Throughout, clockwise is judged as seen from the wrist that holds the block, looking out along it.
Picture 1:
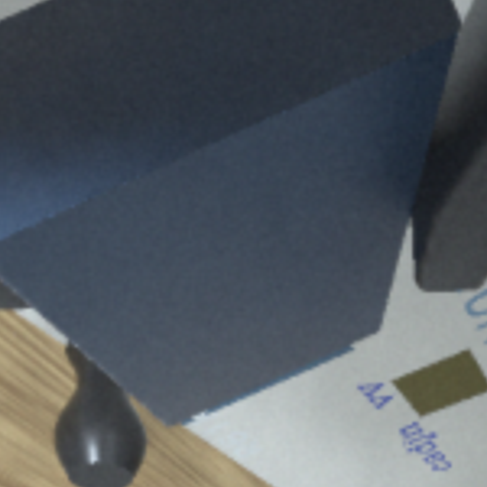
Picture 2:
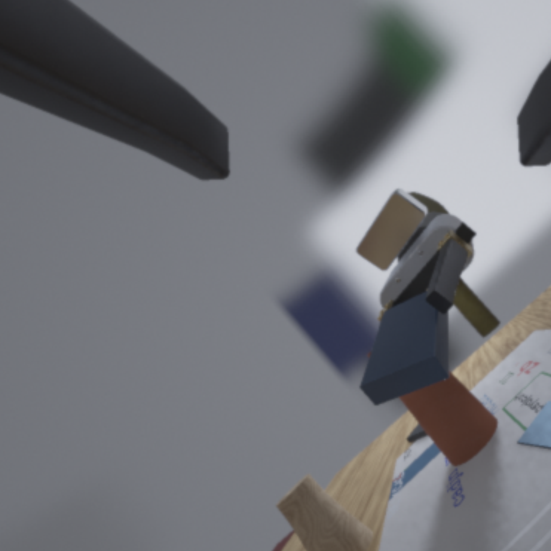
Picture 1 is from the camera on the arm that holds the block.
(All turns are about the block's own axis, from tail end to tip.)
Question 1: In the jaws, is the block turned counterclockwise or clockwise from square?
counterclockwise
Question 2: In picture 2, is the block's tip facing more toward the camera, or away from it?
toward
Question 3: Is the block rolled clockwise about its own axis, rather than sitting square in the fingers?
no
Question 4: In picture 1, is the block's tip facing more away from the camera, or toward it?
away
